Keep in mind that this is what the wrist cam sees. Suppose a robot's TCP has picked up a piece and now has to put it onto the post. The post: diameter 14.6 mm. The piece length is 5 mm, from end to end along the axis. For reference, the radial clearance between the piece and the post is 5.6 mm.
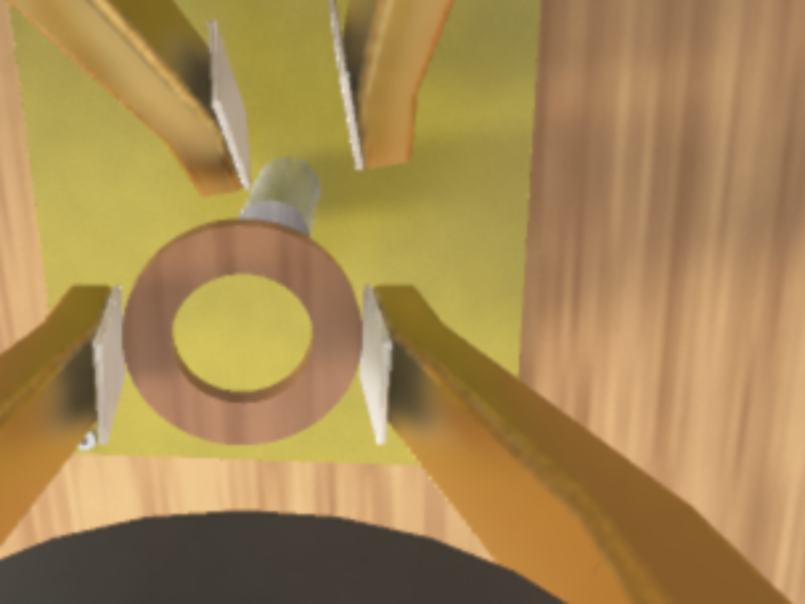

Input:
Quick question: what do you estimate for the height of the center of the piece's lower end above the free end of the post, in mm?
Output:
11
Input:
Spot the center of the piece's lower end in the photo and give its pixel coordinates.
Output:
x=242, y=329
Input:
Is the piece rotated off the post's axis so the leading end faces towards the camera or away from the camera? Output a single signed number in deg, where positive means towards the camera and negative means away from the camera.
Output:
-2
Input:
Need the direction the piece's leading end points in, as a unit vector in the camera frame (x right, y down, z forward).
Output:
[0.00, -0.33, 0.94]
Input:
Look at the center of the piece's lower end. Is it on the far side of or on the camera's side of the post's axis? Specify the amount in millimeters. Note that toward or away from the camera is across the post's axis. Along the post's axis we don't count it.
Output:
15 mm to the far side
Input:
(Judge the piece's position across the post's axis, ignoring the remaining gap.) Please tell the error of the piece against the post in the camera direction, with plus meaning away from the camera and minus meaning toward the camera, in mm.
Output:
+15 mm
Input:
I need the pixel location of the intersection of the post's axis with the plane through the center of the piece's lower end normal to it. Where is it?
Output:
x=265, y=256
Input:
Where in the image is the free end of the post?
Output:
x=271, y=237
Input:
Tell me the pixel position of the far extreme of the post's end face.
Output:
x=260, y=270
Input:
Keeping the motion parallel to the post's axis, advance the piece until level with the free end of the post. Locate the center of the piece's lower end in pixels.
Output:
x=249, y=307
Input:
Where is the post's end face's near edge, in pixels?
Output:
x=282, y=202
